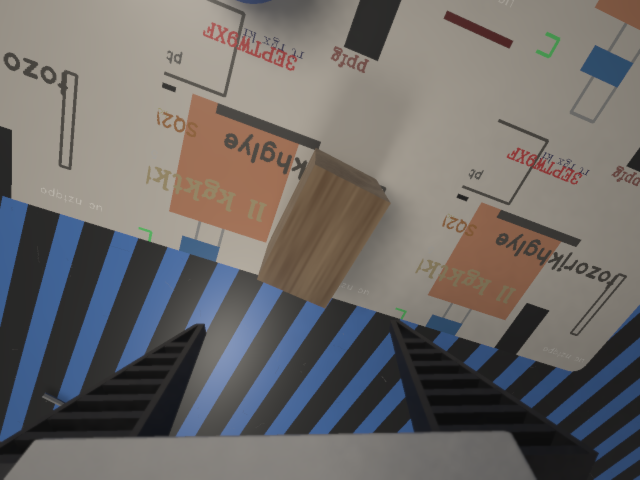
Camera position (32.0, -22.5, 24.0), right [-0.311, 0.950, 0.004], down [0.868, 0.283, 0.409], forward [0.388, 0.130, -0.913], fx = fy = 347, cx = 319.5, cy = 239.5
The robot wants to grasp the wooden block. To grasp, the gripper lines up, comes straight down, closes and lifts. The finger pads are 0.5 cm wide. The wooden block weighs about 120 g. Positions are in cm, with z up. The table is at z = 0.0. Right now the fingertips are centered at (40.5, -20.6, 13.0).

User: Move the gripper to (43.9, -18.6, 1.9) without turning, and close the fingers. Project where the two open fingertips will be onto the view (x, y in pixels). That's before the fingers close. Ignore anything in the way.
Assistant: (269, 273) and (368, 272)

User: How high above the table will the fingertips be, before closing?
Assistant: 1.9 cm

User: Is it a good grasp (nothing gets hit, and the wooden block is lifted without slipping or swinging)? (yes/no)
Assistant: no

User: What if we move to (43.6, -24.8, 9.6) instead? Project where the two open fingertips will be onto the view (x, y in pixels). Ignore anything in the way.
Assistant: (130, 312) and (274, 309)

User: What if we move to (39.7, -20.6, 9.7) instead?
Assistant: (229, 270) and (383, 267)

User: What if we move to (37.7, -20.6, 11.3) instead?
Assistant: (230, 247) and (409, 244)

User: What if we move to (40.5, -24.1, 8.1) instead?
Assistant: (165, 249) and (307, 246)

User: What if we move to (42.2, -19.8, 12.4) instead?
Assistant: (220, 355) and (389, 352)

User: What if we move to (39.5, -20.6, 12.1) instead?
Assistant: (216, 294) and (395, 291)

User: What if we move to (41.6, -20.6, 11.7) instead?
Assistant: (209, 329) and (373, 326)
